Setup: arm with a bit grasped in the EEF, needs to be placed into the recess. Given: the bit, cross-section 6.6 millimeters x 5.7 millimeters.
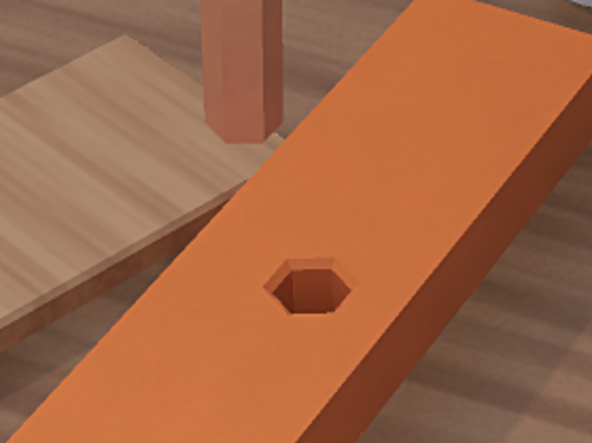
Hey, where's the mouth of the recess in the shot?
[311, 285]
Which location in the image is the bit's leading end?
[244, 125]
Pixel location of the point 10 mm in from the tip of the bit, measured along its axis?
[241, 25]
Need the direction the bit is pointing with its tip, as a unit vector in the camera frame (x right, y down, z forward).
[-0.04, 0.71, 0.70]
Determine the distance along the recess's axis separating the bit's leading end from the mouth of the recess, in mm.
23.6
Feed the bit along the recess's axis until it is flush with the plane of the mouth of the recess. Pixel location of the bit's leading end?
[258, 335]
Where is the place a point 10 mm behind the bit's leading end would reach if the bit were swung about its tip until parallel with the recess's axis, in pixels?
[237, 26]
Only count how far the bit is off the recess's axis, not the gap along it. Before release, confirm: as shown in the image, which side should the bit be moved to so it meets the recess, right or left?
Right
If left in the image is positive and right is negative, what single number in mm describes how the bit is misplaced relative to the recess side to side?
+5.1 mm
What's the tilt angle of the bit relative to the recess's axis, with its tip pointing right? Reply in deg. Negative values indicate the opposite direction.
-2.2
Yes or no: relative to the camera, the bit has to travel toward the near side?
No
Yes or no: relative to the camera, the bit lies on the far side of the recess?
No
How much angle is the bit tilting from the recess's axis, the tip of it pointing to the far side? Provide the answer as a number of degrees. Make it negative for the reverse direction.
-0.5
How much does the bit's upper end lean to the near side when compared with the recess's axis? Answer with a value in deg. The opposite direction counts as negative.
-0.5
